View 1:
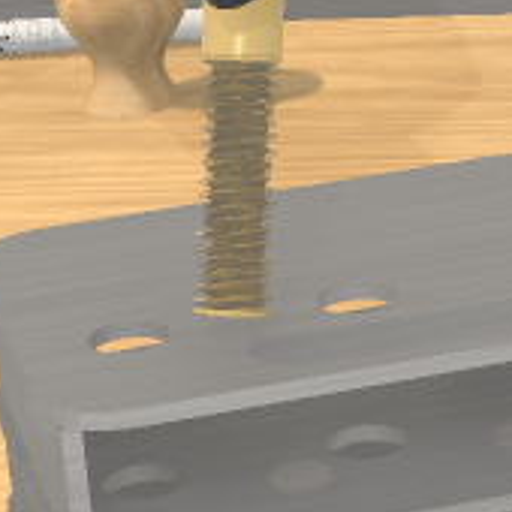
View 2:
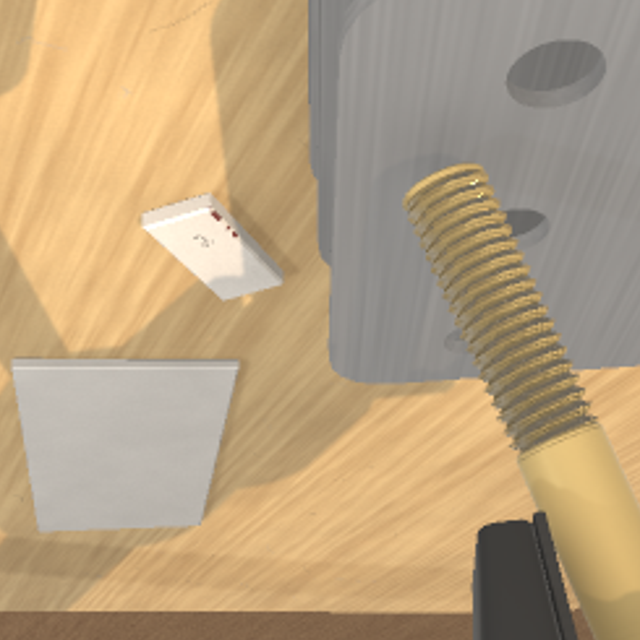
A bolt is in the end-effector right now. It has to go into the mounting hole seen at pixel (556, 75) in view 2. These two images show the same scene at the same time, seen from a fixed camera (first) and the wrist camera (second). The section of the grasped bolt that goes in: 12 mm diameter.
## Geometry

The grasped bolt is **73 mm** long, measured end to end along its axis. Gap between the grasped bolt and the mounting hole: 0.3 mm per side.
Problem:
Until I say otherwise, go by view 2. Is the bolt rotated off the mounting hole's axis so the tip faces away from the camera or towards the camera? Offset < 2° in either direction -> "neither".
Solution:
towards

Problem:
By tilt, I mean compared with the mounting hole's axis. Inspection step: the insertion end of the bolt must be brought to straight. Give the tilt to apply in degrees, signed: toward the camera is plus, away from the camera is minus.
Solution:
-15°

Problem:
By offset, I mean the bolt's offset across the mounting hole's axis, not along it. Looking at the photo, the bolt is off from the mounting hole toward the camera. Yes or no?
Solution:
No

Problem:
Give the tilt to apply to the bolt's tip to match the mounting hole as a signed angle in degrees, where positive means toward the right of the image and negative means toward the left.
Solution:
+14°

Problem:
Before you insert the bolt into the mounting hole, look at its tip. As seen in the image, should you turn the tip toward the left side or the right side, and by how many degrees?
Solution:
The right side, 14 degrees
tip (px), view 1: (233, 315)
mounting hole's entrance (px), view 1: (128, 336)
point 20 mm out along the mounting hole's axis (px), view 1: (115, 210)
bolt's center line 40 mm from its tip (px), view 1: (242, 39)
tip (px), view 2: (442, 184)
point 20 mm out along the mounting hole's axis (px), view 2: (586, 210)
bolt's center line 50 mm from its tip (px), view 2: (602, 539)
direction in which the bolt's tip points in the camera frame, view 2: [-0.39, -0.90, 0.18]
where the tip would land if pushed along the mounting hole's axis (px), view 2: (436, 147)
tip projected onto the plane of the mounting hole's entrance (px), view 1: (237, 354)

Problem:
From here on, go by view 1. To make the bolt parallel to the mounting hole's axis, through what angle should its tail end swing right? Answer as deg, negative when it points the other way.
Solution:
-8

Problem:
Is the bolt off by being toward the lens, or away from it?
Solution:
Toward the lens, 11.0 mm.

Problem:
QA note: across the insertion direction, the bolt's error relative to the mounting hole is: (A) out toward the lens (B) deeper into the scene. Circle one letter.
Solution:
A
